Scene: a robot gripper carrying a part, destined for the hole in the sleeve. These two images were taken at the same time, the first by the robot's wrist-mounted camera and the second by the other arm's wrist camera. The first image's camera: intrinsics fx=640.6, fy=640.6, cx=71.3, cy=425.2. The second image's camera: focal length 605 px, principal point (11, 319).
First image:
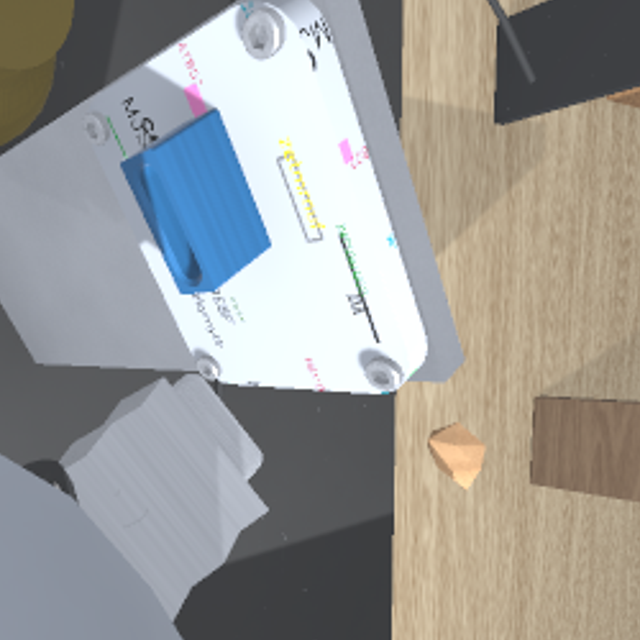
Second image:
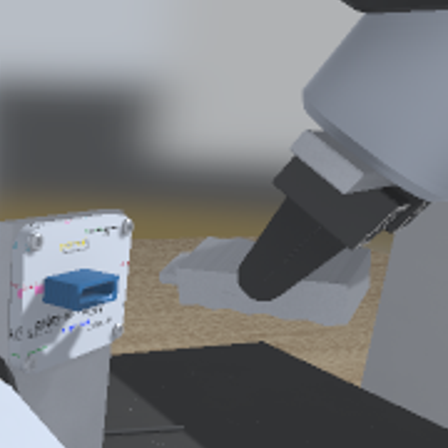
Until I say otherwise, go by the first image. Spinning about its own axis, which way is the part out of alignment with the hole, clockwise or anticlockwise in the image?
It's out anticlockwise.
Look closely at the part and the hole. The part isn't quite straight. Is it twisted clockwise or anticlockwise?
anticlockwise
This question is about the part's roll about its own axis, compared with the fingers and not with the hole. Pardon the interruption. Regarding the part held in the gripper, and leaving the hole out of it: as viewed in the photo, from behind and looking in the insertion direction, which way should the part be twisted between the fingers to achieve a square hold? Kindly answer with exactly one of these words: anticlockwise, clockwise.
clockwise
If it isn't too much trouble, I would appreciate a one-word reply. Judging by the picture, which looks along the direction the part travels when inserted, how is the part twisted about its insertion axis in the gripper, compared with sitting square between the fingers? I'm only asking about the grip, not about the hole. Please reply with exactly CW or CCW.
CCW
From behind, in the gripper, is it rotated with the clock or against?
against
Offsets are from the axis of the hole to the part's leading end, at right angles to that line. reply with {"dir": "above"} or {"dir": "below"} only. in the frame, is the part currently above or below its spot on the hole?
{"dir": "below"}
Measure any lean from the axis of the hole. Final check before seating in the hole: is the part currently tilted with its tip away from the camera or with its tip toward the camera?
It is tilted with its tip 4° away from the camera.
